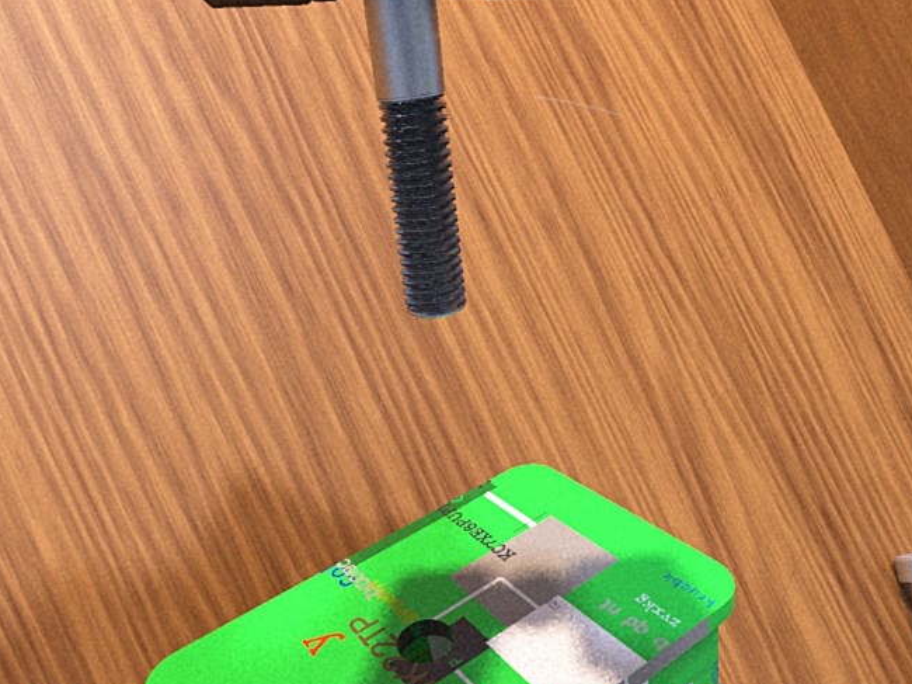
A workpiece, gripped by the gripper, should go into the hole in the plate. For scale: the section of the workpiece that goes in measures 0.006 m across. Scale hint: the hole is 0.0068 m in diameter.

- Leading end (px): (436, 308)
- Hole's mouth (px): (424, 640)
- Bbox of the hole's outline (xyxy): [396, 619, 453, 663]
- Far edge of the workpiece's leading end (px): (432, 298)
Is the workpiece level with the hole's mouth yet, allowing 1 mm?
No
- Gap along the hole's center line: 39.7 mm
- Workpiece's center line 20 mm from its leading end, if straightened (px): (395, 84)
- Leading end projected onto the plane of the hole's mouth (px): (492, 614)
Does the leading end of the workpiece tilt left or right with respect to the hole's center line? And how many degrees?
Left, 3°
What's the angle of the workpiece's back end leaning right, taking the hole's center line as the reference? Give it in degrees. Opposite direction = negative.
+3
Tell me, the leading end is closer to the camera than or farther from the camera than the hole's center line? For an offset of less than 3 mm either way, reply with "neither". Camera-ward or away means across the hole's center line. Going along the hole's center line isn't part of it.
neither
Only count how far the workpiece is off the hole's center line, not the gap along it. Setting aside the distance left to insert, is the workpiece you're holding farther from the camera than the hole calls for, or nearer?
Farther
